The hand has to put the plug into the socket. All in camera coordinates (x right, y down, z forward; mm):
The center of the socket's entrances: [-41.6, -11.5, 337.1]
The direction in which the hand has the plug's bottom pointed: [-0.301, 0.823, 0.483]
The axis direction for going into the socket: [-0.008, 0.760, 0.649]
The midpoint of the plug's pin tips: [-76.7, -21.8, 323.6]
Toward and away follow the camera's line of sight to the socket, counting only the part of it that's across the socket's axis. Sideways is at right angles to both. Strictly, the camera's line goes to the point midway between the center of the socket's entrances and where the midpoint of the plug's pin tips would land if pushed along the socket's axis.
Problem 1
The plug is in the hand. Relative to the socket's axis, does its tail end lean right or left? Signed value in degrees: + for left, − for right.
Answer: -19
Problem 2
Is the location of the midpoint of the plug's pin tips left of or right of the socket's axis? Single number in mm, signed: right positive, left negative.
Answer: -35.2
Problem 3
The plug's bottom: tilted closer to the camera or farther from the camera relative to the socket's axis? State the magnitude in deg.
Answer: 6 degrees closer
